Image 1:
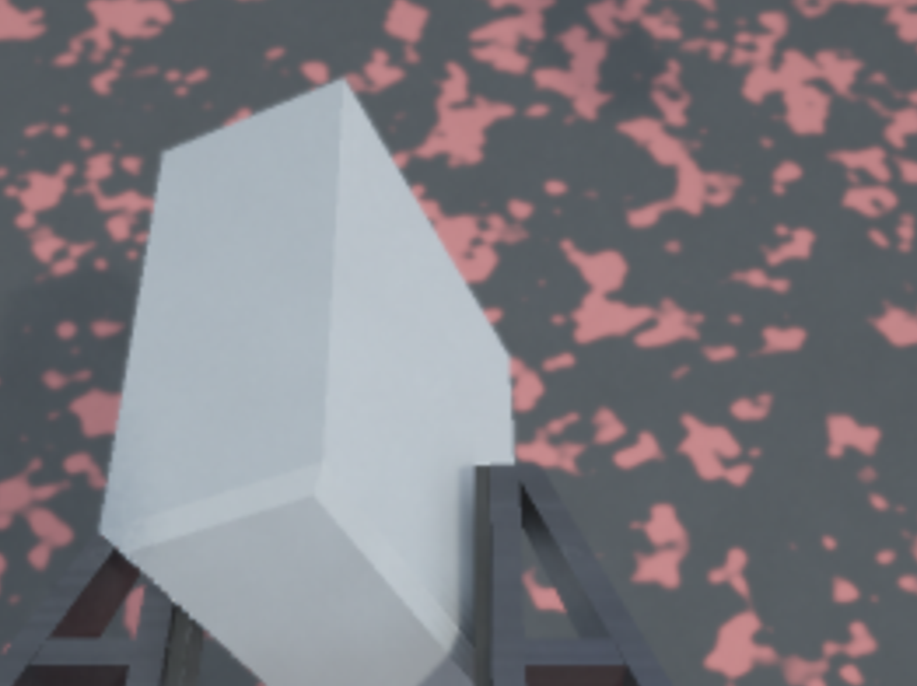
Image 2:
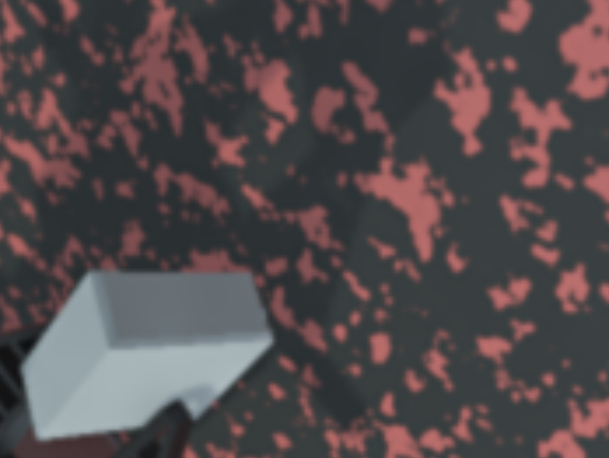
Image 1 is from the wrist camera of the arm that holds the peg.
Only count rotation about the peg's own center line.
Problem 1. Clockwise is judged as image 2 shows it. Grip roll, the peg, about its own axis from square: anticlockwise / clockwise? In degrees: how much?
Clockwise, 24 degrees

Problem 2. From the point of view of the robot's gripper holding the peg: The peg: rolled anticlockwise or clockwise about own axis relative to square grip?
Anticlockwise

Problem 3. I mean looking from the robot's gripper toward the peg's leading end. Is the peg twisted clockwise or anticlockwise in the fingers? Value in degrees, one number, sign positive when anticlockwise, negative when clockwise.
+24

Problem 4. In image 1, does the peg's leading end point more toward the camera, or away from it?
Away
